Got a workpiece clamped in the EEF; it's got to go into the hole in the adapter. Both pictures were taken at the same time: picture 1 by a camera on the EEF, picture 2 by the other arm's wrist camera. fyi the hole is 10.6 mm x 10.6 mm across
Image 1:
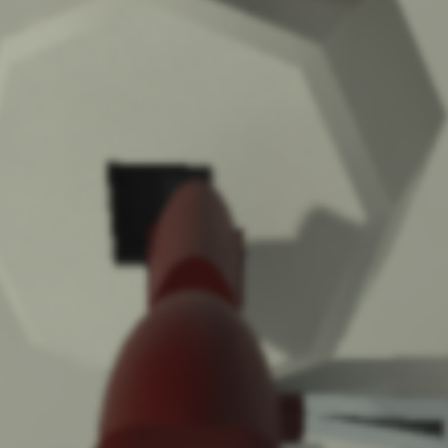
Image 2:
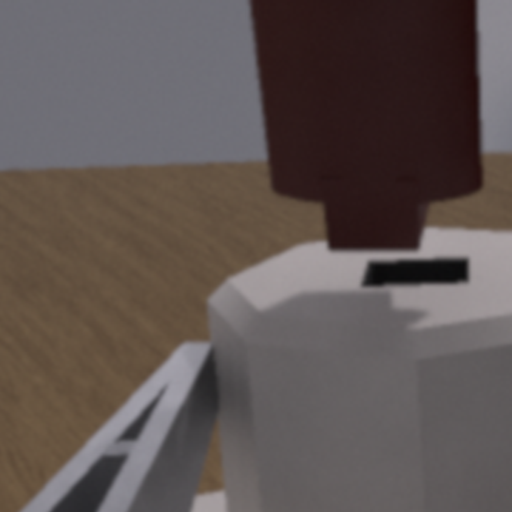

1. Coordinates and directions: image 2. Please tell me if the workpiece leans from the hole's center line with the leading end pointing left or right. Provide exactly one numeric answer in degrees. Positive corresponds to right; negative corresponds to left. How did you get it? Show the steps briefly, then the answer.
Leading end at [379, 230]
20 mm back along its center line: [366, 48]
If it were straight, that would be at [368, 36]
The difference has a component of 2.1 px left
At about 10.15 px/mm, that's 2.1 / 10.15 = 0.2 mm
Its back end leans asin(0.2 / 20) = 1° that way, so its leading end points right
Answer: 1

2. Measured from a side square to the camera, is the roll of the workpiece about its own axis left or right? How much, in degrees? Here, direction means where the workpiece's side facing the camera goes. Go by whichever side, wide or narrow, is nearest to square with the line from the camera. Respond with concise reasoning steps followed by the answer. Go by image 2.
Across its leading end, its midline runs from [337, 230] to [422, 230]
Square to the camera, that would run from [336, 233] to [422, 227]
So it's rolled about 10° left
Answer: 10° left

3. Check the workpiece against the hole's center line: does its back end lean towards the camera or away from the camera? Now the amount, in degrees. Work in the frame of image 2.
15° towards

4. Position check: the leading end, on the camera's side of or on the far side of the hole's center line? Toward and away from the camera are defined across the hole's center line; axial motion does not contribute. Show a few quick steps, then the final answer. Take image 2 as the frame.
Image 2: leading end at [379, 230], hole at [417, 271]
Image 1: leading end at [196, 268], hole at [162, 216]
Let g be the gap along the axis, d the offset away from image 2's camera, and s the offset to the right in image 2
s ≈ -3.7 mm
In image 2 it looks 4.5 mm out along the axis: 0.97 g + 0.25 d = 4.5
In image 1 it looks 6.1 mm across the axis (right is positive): -0.69 d - 0.72 s = 6.1
Solving: g = 5.9 mm, d = -5.0 mm
Answer: camera's side

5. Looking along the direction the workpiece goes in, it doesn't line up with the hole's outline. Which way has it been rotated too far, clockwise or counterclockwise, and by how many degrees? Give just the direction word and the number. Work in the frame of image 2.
clockwise 5

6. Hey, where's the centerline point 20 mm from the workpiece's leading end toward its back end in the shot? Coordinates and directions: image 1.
[193, 343]

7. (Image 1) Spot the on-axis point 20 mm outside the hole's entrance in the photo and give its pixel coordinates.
[101, 285]

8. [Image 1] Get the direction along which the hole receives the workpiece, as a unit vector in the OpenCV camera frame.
[0.25, -0.41, 0.88]

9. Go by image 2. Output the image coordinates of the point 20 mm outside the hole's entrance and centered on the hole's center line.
[407, 87]

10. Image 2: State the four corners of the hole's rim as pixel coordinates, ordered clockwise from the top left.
[371, 261], [465, 257], [465, 282], [364, 286]

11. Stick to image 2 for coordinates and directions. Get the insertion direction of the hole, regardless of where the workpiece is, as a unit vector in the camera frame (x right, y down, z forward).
[0.04, 0.97, 0.26]

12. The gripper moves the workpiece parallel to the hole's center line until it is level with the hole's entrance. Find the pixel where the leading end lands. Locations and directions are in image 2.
[383, 285]

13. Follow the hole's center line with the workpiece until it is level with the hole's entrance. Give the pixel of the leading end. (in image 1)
[211, 249]

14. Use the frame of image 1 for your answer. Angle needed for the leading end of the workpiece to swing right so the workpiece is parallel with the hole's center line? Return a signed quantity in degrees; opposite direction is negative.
15

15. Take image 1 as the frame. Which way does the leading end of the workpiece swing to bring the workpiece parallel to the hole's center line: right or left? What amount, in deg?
15° right

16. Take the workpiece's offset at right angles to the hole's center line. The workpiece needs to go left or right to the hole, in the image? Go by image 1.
Left

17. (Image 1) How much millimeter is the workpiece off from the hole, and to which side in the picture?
5.3 mm to the right
